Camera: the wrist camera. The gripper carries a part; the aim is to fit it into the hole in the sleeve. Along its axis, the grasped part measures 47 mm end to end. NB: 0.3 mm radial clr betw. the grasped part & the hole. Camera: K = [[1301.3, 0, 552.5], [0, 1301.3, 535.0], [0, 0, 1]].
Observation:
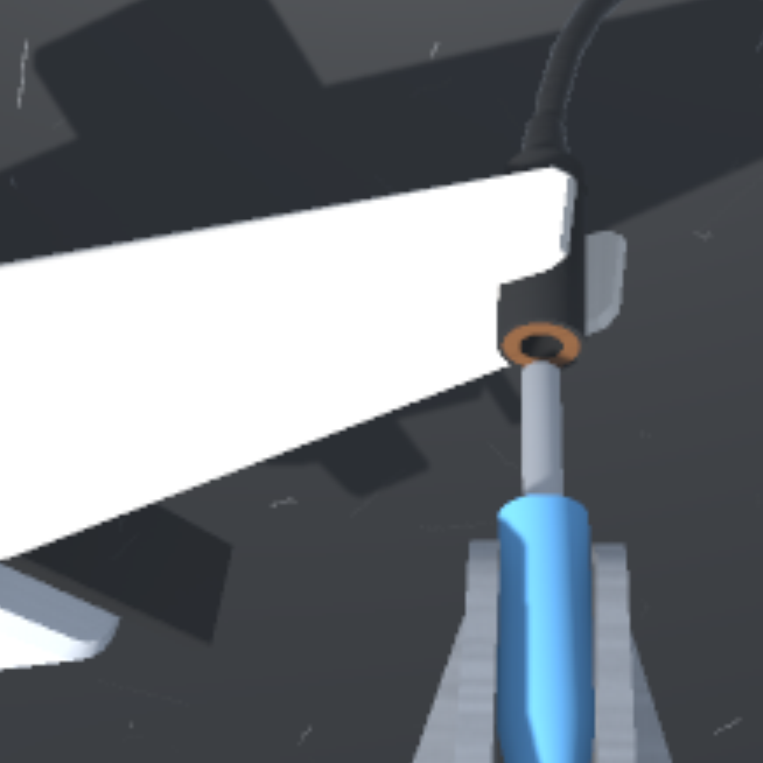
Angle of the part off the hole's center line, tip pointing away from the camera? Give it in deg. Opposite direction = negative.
+3.0
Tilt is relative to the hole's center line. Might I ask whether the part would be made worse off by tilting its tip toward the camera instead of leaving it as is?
No
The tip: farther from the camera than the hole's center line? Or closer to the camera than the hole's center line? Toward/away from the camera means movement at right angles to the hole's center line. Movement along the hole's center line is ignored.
Farther
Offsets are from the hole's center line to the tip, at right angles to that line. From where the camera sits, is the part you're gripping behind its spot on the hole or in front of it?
Behind
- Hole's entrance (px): [541, 346]
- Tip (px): [540, 369]
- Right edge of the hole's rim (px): [563, 346]
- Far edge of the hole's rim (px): [540, 359]
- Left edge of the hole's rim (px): [519, 345]
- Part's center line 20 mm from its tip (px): [543, 536]
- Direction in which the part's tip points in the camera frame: [-0.02, -0.87, 0.50]
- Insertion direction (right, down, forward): [0.01, -0.89, 0.45]
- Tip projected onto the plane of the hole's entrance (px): [540, 359]
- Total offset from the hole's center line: 2 mm
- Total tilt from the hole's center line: 3.4 degrees
